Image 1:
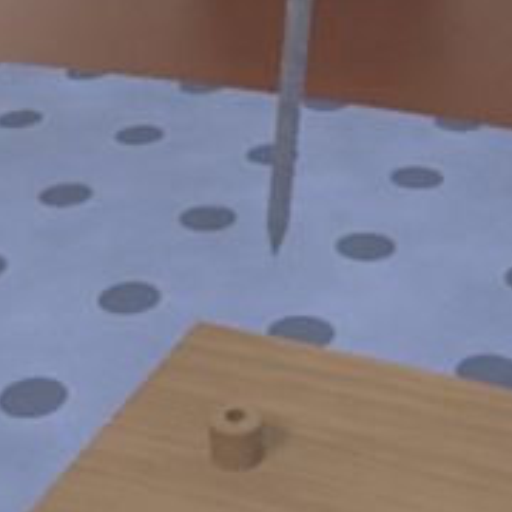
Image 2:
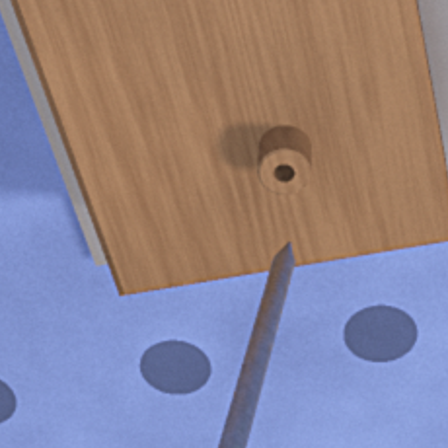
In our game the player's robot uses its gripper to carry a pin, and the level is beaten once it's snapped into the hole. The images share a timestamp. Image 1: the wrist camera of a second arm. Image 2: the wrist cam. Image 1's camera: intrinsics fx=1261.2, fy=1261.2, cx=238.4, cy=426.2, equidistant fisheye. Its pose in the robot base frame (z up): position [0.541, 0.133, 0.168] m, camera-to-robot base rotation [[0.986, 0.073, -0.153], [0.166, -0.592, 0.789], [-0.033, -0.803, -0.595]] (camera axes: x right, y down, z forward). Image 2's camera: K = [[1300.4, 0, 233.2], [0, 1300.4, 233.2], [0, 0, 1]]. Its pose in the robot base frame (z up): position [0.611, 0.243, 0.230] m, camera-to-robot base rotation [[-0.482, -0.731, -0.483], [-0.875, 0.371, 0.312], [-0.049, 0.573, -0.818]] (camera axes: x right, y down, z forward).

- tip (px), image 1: (274, 255)
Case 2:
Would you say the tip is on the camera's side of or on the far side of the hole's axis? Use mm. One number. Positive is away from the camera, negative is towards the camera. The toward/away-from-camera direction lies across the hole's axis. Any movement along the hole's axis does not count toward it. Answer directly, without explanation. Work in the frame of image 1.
-6.8
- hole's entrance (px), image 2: (284, 173)
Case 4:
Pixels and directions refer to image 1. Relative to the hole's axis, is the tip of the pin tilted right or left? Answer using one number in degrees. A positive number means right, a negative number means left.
-6
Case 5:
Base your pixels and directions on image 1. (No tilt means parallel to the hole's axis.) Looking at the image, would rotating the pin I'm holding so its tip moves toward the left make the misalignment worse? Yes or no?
Yes
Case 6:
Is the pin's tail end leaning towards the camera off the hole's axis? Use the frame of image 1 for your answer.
no
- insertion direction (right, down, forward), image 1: [0.03, 0.80, 0.60]
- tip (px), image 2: (289, 243)
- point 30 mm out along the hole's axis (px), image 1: (229, 257)
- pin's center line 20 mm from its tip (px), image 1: (287, 127)
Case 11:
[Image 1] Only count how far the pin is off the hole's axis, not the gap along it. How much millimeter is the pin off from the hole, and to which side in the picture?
6.8 mm to the right
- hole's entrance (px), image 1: (235, 415)
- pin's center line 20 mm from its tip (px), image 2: (266, 326)
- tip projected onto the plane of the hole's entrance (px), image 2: (292, 124)
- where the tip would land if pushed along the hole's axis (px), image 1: (278, 439)
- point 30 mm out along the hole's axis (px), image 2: (280, 280)
